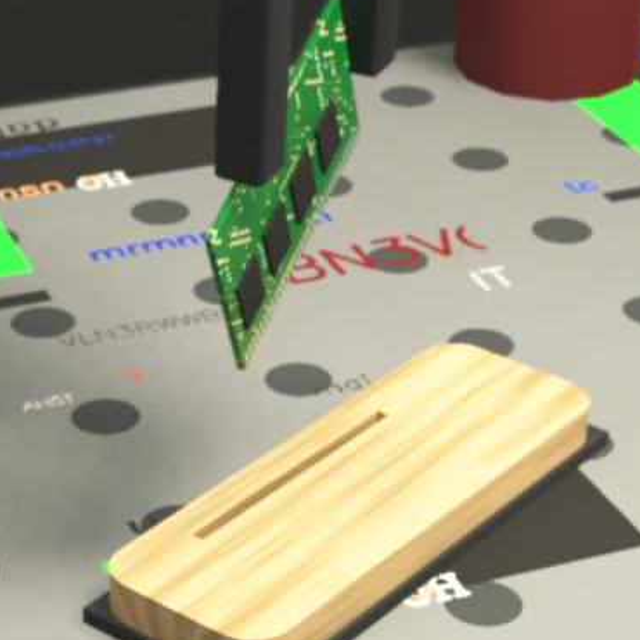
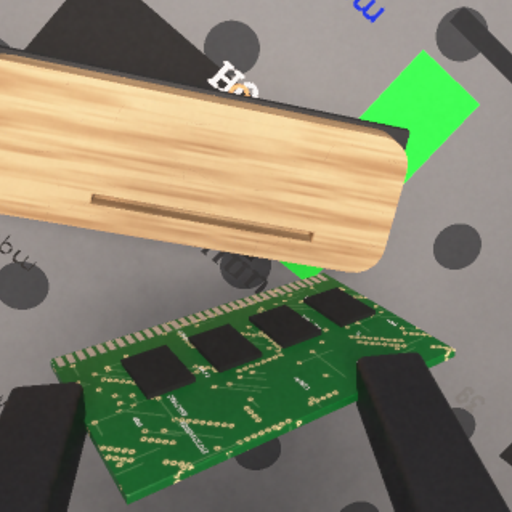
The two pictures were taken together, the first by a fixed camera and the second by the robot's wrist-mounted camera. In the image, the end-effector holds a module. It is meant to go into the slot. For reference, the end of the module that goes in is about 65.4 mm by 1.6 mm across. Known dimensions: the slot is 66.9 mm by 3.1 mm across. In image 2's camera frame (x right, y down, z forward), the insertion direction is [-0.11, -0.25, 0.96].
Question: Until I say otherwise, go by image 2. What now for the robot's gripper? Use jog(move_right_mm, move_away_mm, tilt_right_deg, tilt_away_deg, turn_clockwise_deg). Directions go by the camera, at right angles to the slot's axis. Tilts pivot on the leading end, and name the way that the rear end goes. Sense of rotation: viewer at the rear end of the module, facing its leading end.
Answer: jog(0.5, 0.1, -26, 4, 14)
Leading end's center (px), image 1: (301, 248)
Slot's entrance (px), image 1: (294, 471)
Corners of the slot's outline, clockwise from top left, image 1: (191, 533), (377, 409), (388, 414), (202, 538)
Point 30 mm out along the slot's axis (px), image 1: (296, 353)
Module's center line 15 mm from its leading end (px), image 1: (291, 203)
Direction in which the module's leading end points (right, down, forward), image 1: [0.16, 0.58, 0.80]
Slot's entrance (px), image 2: (204, 219)
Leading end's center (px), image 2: (202, 314)
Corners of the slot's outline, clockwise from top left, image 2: (92, 194), (313, 233), (311, 242), (90, 204)
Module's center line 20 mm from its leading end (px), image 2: (247, 354)
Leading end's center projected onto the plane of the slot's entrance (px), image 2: (203, 218)
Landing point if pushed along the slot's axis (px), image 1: (295, 470)
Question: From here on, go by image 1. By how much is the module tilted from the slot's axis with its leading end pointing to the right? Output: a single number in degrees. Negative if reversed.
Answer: +8
